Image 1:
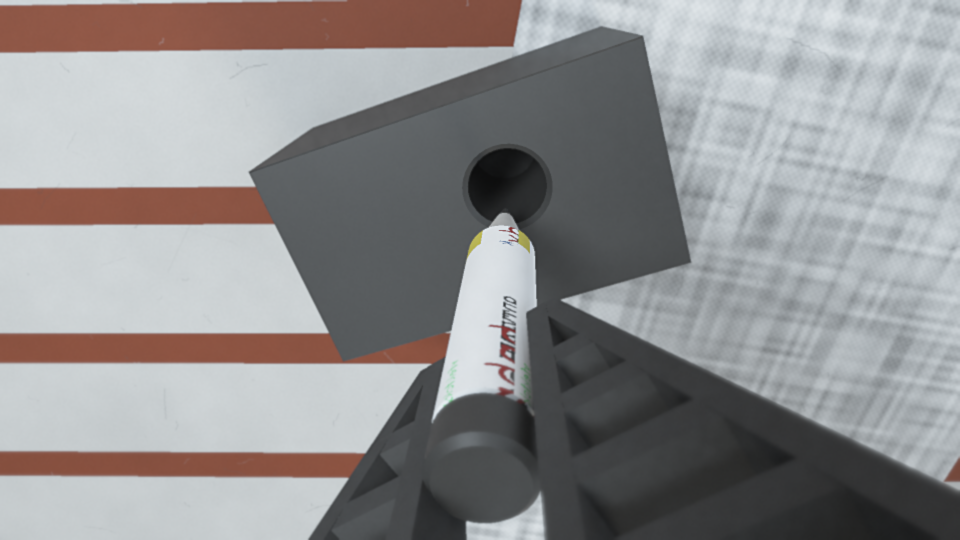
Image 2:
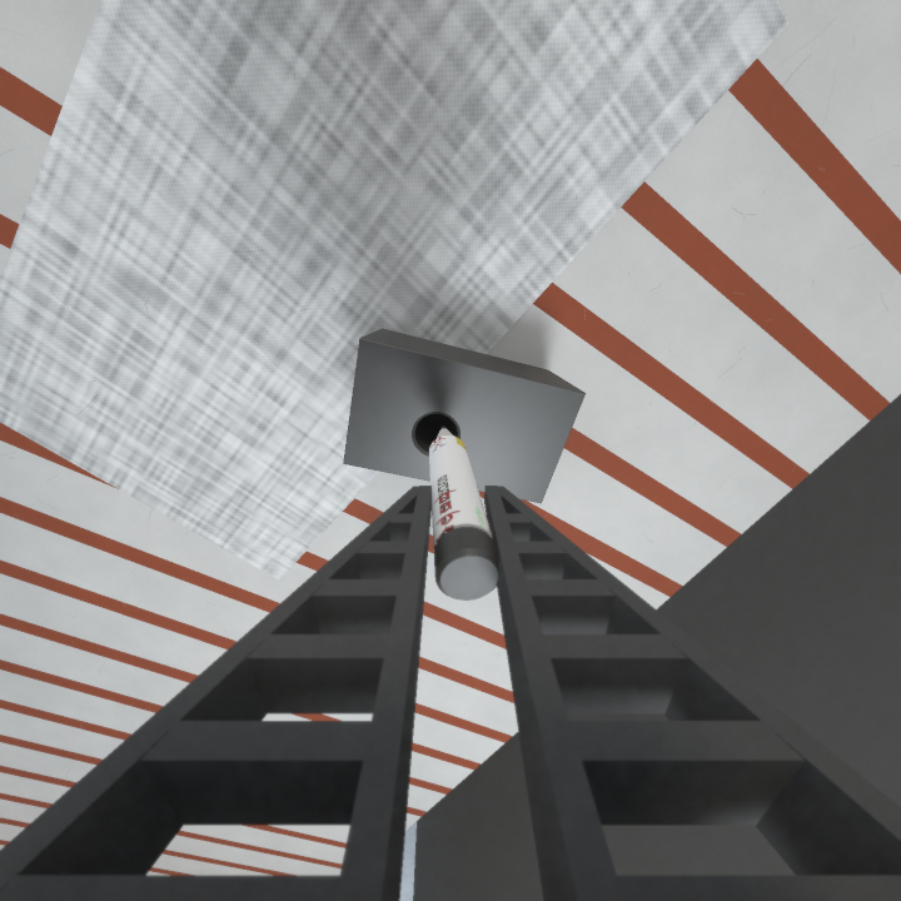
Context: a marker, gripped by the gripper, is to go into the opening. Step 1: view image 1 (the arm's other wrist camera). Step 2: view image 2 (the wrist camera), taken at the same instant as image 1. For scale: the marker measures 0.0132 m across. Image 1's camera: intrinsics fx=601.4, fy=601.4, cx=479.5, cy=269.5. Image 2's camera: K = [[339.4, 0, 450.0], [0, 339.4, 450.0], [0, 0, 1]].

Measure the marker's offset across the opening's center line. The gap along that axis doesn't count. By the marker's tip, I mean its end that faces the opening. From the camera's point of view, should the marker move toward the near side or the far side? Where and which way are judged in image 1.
Toward the near side.

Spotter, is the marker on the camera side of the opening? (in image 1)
No

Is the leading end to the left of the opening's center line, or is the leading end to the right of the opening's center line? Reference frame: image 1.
left

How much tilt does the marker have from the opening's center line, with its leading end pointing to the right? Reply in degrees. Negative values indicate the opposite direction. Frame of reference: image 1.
3

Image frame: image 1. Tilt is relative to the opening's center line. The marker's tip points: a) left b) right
b

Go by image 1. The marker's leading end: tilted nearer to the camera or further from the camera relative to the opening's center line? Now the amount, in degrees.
nearer, 1°
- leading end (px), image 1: (505,211)
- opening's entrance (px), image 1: (507,188)
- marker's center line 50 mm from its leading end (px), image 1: (496,315)
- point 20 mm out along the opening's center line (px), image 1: (509,216)
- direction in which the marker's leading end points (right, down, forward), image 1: [0.07, -0.43, 0.90]
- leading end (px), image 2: (443,427)
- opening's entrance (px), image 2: (436,435)
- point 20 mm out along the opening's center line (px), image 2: (435,453)
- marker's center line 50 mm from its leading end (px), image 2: (453,484)
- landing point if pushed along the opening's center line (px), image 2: (443,426)
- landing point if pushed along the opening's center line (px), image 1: (505,209)

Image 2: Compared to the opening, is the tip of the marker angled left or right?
Left.

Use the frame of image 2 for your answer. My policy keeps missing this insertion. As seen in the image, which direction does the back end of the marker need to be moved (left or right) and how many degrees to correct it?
Left, 3 degrees

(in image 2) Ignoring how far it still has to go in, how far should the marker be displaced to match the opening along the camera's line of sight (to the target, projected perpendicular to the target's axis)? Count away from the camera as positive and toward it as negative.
+4 mm

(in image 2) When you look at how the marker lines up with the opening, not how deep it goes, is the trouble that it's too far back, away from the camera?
No
